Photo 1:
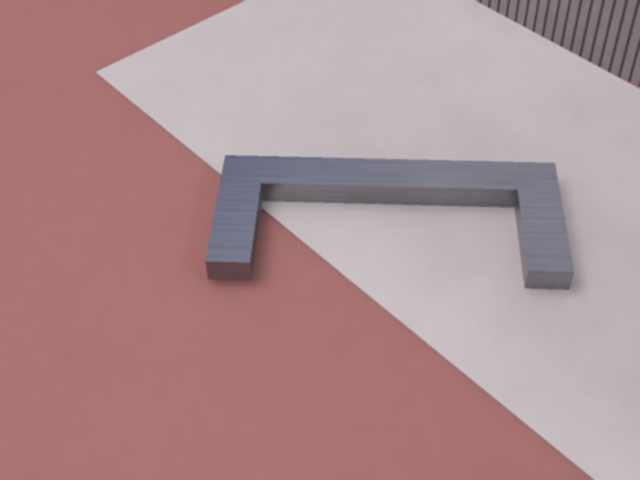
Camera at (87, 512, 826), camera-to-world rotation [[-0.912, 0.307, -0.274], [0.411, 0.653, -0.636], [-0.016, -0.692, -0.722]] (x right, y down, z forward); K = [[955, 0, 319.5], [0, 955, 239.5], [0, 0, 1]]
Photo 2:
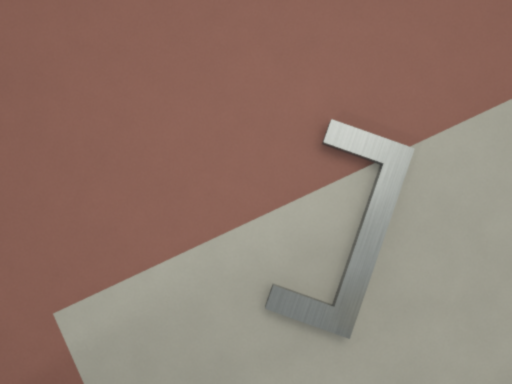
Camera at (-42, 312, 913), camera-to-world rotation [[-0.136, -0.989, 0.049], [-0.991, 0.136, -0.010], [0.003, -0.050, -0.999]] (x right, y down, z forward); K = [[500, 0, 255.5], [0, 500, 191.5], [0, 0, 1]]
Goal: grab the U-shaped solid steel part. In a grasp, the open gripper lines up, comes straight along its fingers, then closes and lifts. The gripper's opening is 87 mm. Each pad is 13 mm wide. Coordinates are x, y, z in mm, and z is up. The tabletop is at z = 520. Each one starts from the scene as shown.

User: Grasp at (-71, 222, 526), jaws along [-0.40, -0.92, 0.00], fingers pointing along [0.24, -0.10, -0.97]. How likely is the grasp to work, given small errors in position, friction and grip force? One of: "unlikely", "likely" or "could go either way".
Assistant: likely

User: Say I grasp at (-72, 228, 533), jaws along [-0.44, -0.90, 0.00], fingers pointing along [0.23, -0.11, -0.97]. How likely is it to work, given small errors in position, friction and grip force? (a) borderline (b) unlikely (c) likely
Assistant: a

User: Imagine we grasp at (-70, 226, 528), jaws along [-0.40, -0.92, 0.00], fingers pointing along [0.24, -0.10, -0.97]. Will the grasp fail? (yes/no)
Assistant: no

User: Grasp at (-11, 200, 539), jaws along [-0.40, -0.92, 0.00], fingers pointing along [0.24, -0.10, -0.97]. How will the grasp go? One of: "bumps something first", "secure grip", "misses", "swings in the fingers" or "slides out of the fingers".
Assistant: misses

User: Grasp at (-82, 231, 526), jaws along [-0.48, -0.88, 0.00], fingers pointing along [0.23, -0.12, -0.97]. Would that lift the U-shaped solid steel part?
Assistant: Yes.

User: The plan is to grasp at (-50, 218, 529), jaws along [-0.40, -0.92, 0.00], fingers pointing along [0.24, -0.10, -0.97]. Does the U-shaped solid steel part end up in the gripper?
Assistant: Yes

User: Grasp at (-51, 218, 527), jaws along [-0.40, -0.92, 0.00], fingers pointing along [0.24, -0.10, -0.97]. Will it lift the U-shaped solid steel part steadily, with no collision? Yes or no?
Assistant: Yes

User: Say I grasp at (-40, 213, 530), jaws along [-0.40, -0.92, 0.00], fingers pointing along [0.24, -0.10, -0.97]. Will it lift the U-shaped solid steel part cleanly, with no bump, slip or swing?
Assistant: Yes.
